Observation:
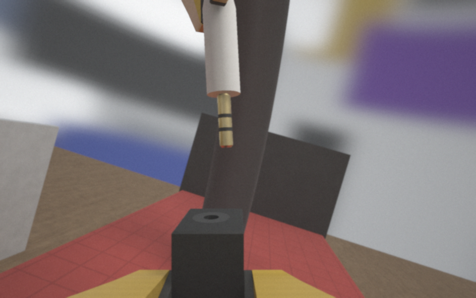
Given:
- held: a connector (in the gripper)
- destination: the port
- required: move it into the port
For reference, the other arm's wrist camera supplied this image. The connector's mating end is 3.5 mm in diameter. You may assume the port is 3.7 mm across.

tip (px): (226, 147)
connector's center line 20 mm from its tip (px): (222, 71)
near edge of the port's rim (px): (211, 219)
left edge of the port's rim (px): (203, 217)
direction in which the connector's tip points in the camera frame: [0.05, 1.00, 0.00]
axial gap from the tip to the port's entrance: 1.67 cm
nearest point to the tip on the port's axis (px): (211, 147)
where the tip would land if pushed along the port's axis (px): (226, 210)
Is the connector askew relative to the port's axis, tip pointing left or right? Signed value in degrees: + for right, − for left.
+3
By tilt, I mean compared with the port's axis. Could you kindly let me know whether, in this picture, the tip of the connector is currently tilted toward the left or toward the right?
The tip is tilted toward the right.
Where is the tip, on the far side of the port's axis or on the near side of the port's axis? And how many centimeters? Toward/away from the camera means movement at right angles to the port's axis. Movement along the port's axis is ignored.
0.60 cm to the far side
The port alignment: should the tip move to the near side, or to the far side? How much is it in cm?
0.60 cm to the near side
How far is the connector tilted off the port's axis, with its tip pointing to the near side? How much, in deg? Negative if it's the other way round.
+1
